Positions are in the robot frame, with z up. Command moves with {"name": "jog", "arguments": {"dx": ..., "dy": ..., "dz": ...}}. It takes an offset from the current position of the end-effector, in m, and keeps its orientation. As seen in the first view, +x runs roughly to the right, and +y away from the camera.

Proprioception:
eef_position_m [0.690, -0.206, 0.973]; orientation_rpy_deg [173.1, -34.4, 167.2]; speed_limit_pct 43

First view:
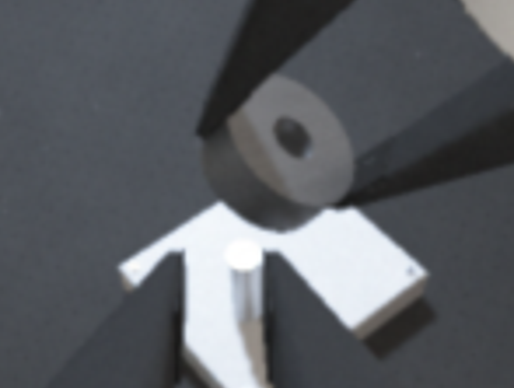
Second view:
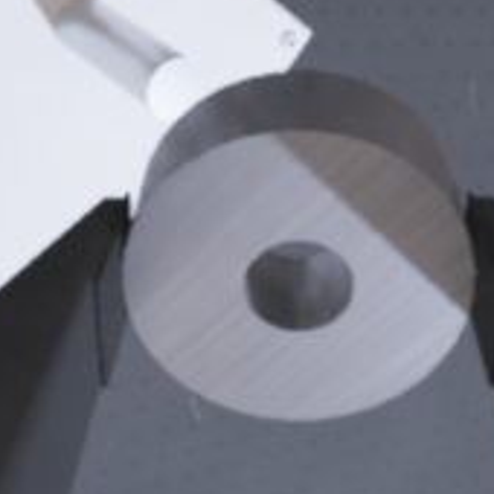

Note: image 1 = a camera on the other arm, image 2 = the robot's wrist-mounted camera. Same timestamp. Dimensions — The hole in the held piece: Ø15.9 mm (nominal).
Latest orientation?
[173.1, -34.4, 167.2]
